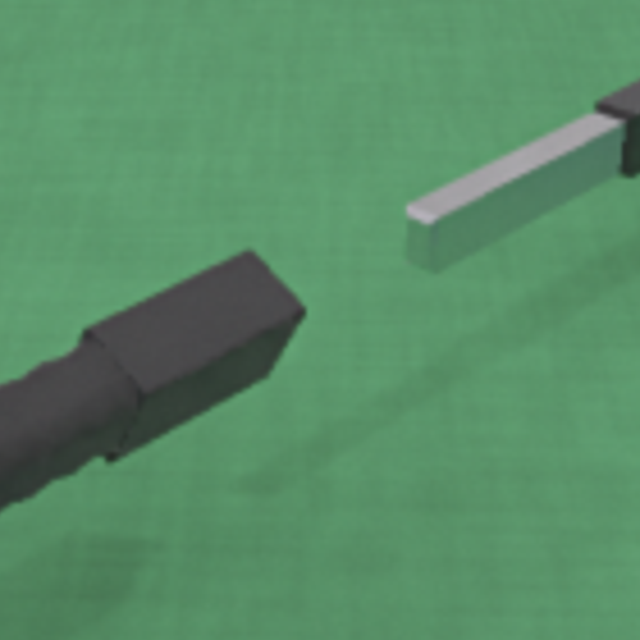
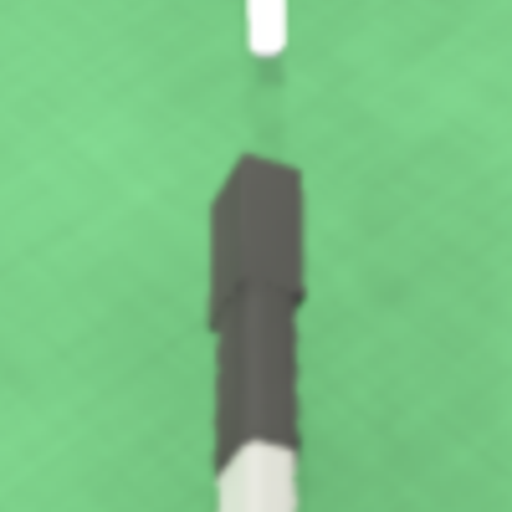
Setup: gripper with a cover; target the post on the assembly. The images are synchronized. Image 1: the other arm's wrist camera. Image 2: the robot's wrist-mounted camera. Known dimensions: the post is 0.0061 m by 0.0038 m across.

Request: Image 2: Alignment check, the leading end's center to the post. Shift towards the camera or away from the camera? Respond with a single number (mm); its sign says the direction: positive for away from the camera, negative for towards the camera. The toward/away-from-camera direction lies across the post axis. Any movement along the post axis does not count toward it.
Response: -0.6
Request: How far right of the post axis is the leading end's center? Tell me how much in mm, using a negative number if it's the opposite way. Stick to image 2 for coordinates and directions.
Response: -2.1
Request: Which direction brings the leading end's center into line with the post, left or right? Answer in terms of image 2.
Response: right
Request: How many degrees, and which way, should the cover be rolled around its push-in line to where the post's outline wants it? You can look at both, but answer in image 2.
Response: 28.6° counterclockwise.
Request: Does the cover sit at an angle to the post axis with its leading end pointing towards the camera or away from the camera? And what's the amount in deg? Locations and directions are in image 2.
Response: 0.4° towards
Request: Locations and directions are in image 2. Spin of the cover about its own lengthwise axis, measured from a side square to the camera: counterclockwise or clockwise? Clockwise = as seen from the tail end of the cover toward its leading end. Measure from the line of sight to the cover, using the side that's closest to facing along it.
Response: clockwise
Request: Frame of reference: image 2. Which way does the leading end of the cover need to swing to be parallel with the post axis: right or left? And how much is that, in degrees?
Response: 1.1° left
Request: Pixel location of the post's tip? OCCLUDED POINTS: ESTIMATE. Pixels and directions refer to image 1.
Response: (417, 242)
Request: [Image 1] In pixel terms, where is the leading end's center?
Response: (260, 312)
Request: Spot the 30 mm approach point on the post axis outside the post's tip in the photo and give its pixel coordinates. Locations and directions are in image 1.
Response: (199, 358)
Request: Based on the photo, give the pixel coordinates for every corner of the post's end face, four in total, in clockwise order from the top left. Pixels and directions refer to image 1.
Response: (408, 215), (429, 223), (426, 268), (406, 260)
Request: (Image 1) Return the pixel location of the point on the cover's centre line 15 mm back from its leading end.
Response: (138, 376)
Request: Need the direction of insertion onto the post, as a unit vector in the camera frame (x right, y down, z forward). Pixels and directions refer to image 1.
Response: [0.65, -0.43, 0.63]
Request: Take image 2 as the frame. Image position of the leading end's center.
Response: (256, 186)
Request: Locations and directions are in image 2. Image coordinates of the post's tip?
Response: (269, 69)
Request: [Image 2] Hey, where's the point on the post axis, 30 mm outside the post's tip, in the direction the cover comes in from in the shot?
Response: (276, 245)
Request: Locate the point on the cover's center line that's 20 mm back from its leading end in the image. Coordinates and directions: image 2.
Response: (256, 316)
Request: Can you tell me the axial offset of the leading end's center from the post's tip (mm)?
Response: 19.9
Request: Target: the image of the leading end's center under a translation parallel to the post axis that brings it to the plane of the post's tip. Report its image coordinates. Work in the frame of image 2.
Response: (253, 73)
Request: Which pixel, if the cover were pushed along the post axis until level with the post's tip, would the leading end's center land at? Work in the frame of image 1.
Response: (399, 239)
